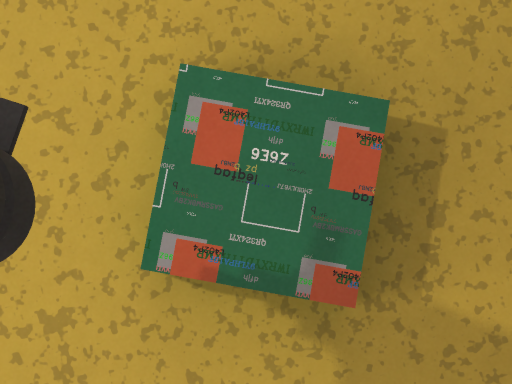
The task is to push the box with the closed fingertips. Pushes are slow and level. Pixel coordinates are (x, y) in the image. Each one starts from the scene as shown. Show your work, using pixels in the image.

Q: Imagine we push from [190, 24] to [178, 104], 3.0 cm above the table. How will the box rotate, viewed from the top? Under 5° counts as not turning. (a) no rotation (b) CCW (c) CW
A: Center of mass: [266, 187]
Looking along the push, its line passes 8.0 cm right of the center of mass.
Pushing on the right turns it counterclockwise.
Answer: b

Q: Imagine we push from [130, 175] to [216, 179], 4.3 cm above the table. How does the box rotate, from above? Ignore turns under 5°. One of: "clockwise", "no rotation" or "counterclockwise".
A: Center of mass: [266, 187]
Looking along the push, its line passes 0.3 cm left of the center of mass.
That leaves almost no lever to turn it.
Answer: no rotation
